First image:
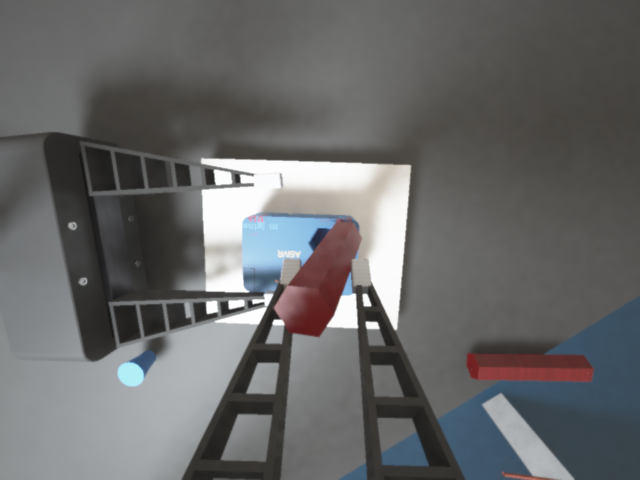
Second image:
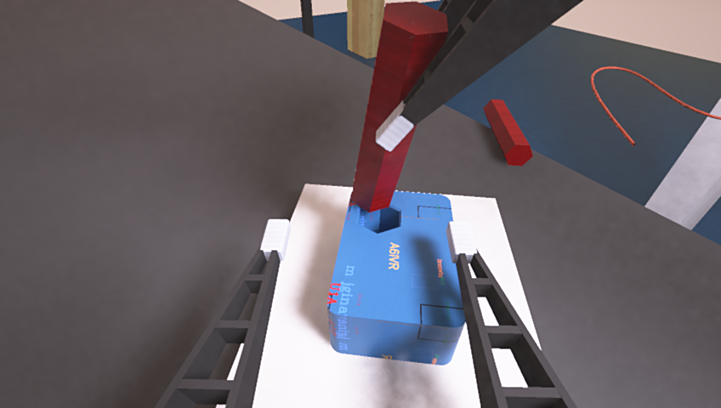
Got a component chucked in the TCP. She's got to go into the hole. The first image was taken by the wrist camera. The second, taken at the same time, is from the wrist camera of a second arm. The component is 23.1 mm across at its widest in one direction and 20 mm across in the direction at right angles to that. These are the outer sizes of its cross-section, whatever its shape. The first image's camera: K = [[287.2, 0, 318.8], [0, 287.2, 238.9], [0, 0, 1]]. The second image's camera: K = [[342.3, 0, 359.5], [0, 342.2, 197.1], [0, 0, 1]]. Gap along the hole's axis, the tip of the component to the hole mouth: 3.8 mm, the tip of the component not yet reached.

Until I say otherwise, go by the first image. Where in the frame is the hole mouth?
(326,243)
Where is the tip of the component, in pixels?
(344,237)
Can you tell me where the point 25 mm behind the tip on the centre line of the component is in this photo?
(337,250)
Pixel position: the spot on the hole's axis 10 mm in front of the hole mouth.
(326,246)
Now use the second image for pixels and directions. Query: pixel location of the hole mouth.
(379,216)
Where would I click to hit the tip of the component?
(371,194)
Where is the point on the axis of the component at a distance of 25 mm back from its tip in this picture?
(379,162)
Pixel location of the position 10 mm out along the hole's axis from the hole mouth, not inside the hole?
(380,200)
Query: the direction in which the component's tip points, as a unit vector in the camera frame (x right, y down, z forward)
[-0.13, 0.60, 0.79]
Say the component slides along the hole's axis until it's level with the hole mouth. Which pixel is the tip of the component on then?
(370,200)
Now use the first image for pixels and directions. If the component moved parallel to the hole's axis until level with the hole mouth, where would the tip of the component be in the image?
(344,236)
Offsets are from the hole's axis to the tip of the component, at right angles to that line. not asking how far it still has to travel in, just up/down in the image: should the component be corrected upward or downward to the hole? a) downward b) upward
a
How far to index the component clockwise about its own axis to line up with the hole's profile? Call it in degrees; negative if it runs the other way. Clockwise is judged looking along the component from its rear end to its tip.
2
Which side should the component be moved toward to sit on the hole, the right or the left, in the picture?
left
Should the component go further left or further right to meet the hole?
left
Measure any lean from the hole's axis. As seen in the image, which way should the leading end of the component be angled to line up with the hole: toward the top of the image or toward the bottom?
bottom
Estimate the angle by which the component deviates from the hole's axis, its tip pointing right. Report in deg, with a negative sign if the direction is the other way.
13
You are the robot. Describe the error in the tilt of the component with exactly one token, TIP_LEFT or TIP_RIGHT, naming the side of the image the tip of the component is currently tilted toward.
TIP_RIGHT
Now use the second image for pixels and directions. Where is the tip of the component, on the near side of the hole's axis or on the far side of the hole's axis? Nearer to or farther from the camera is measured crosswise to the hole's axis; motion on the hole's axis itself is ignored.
far side
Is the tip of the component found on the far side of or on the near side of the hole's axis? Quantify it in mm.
11.9 mm to the far side
